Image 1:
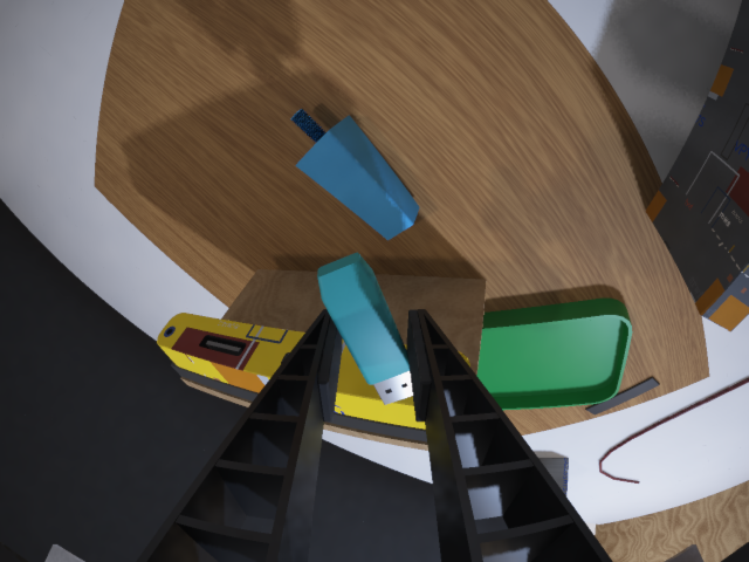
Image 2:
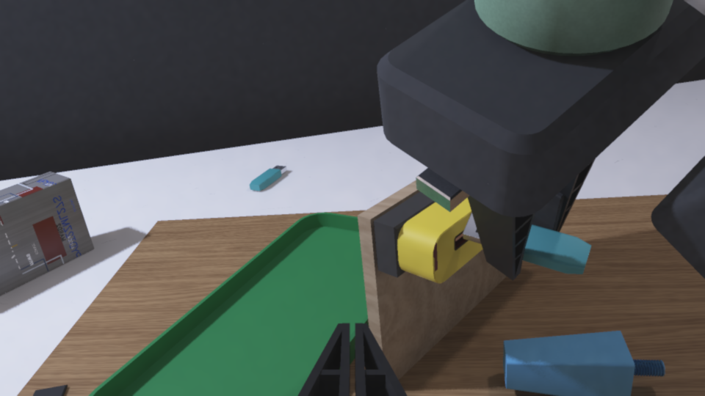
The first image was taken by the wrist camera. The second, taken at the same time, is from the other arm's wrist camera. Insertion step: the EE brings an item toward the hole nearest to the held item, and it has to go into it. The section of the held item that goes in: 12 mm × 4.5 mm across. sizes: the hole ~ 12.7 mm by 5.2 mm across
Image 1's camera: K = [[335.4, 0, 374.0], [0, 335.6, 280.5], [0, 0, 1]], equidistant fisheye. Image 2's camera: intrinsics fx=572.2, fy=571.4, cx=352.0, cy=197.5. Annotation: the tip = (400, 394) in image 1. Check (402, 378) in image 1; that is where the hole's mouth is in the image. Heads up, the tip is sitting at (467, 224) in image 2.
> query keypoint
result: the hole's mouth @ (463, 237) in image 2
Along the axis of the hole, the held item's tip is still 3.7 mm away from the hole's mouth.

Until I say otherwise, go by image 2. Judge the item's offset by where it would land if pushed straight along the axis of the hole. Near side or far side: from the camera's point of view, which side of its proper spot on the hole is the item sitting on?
Near side
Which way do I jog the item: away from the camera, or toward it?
away
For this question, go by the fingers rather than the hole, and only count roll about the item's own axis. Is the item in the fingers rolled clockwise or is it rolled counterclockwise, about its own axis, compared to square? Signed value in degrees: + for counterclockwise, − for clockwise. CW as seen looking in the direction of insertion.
+7
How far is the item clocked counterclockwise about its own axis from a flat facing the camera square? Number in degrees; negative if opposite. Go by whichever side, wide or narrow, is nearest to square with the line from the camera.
-30
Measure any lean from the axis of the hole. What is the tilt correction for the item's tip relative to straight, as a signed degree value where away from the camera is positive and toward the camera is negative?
+16°
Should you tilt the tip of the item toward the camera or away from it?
away
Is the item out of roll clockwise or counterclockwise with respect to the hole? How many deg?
Counterclockwise, 27°
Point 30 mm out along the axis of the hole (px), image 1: (388, 322)
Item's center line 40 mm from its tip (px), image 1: (353, 296)
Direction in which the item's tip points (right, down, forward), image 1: [0.35, 0.83, 0.44]
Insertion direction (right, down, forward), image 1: [0.19, 0.75, 0.64]
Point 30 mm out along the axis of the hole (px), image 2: (525, 256)
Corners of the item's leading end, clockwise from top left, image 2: (472, 211), (472, 216), (462, 238), (462, 233)
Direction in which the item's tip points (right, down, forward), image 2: [-0.88, -0.26, 0.40]
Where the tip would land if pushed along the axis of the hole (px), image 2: (460, 222)
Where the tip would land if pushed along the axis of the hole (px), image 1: (402, 400)
